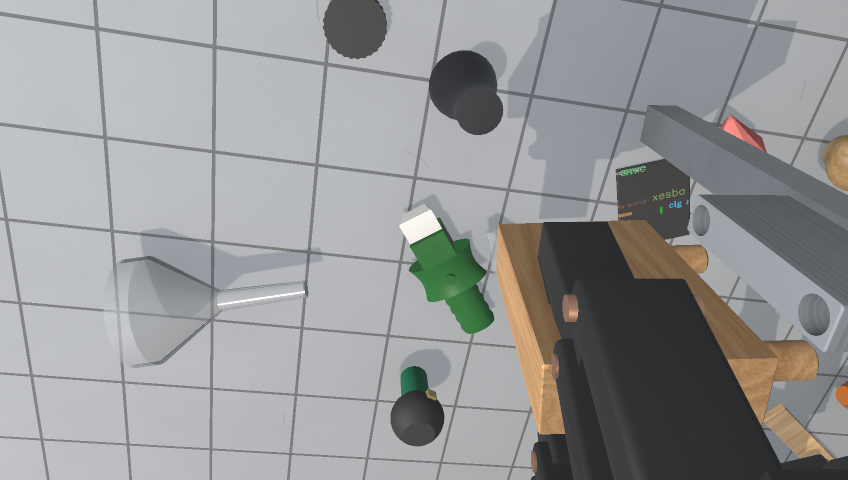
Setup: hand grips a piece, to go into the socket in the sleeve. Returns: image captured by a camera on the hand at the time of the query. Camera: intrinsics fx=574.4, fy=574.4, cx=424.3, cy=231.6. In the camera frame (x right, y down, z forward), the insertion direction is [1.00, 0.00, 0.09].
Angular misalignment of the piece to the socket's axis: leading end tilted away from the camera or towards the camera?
Towards
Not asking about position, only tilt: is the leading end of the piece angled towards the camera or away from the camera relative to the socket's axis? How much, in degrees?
Towards, 6°
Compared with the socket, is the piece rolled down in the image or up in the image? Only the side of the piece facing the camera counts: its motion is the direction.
Up
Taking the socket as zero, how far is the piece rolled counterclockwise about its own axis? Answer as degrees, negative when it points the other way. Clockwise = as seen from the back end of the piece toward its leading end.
3
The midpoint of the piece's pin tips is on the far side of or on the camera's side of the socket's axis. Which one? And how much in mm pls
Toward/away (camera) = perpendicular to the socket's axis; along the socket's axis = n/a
Camera's side, 4 mm
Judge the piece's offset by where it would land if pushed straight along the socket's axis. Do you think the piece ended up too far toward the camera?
Yes
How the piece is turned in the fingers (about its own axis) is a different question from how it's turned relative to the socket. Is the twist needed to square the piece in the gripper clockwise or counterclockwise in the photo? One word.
clockwise
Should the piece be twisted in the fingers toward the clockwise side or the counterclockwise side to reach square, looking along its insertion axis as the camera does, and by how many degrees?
the clockwise side, 15 degrees
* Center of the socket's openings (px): (748, 260)
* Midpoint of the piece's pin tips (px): (746, 301)
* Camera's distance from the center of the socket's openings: 16.7 cm
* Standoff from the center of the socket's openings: 4 mm
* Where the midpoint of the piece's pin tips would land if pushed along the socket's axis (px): (762, 301)
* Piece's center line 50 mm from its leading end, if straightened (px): (546, 303)
